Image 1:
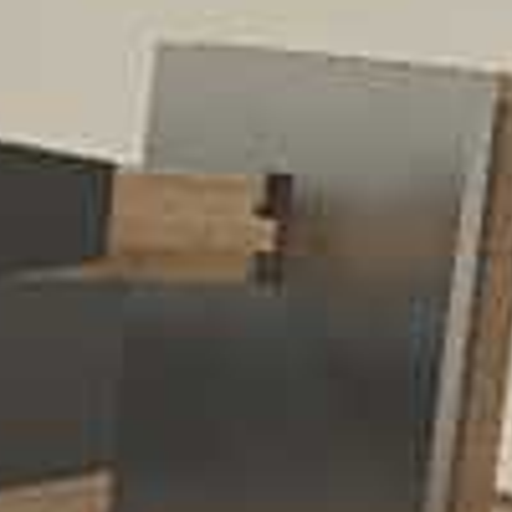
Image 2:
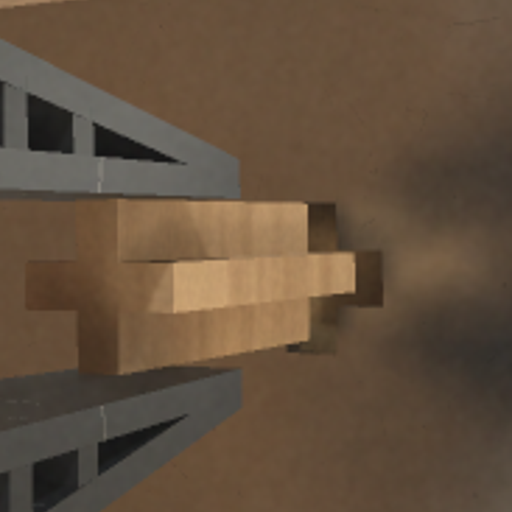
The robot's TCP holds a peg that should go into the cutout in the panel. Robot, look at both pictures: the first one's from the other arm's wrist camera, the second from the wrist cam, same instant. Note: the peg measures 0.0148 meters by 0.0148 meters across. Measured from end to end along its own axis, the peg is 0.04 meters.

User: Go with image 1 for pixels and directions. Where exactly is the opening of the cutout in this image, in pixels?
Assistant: (273, 229)
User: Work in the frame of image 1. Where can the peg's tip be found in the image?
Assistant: (241, 228)
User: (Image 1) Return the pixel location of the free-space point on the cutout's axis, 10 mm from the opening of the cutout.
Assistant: (220, 227)
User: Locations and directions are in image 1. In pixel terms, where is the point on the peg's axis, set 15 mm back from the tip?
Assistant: (158, 225)
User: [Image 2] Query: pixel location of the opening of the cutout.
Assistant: (311, 278)
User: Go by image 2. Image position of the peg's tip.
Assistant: (290, 271)
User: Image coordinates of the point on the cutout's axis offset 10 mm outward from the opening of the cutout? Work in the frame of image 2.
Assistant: (273, 282)
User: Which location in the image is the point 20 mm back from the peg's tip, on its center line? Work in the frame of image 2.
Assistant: (205, 278)
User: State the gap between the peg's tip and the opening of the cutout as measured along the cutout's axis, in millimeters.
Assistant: 5.3 mm
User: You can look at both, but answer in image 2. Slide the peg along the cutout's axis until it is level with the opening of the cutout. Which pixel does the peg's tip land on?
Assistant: (310, 270)
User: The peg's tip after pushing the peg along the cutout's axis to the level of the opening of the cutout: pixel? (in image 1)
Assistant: (269, 229)
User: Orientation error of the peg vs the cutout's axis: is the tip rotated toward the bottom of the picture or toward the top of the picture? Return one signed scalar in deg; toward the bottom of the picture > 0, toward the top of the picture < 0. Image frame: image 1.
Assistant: 0.0
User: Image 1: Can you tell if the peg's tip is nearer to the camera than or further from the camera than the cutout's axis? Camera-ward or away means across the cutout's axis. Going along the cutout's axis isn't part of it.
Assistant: Further
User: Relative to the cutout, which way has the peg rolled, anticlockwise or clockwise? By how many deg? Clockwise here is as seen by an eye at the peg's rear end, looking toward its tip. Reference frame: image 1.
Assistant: 0.0 degrees
